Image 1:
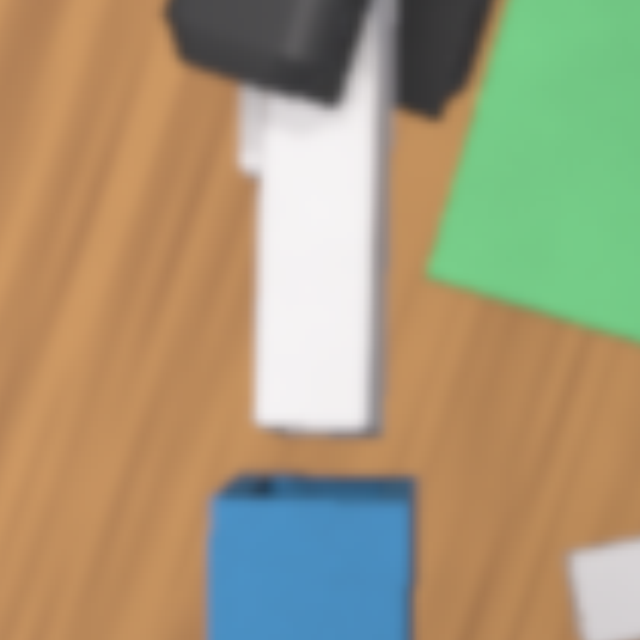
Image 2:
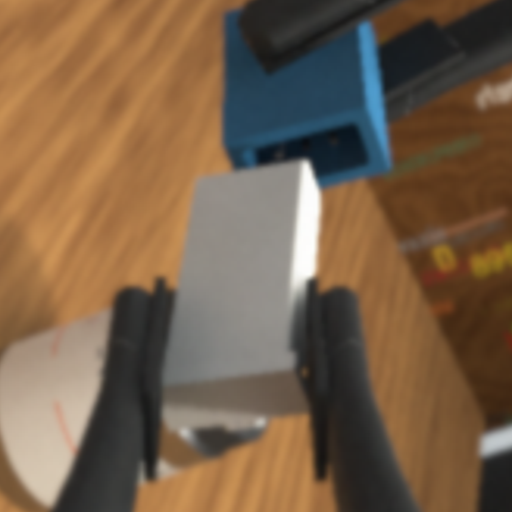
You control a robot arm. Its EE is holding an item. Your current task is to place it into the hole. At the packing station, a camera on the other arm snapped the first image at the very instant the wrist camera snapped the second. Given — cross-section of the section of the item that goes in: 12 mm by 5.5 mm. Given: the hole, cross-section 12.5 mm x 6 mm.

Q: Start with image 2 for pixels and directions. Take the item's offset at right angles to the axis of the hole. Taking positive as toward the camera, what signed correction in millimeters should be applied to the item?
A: +1.8 mm

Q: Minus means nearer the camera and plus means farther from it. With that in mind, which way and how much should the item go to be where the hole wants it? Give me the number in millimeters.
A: -1.8 mm

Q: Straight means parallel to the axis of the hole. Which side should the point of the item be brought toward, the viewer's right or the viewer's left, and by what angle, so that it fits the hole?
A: The viewer's left, 5°

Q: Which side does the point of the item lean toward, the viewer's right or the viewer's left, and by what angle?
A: The viewer's right, 5°

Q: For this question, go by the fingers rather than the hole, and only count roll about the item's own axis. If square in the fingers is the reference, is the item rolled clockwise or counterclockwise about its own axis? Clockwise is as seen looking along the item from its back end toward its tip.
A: counterclockwise

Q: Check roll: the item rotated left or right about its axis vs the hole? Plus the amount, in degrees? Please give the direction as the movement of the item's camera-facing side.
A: right, 2°

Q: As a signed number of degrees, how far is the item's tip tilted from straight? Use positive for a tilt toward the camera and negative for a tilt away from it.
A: +2°

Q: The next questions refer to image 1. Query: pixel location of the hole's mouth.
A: (319, 486)

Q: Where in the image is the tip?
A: (321, 433)

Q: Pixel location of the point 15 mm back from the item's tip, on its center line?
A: (329, 131)

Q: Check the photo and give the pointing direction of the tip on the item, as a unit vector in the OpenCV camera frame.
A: [-0.03, 1.00, -0.06]

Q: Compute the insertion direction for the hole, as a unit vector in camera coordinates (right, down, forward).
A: [-0.02, 1.00, 0.04]

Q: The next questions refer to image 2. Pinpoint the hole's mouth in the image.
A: (306, 157)

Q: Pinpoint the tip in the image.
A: (257, 186)

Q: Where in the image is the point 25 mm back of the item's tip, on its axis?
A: (233, 373)

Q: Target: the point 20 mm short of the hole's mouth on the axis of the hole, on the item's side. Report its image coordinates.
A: (313, 295)

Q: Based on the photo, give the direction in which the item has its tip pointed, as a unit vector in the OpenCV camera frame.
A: [0.09, -0.61, 0.79]

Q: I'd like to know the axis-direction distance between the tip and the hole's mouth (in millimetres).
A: 2.2 mm

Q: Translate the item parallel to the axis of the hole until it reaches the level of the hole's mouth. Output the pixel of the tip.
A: (257, 172)

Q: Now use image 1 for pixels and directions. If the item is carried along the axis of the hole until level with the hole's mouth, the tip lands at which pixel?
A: (320, 477)
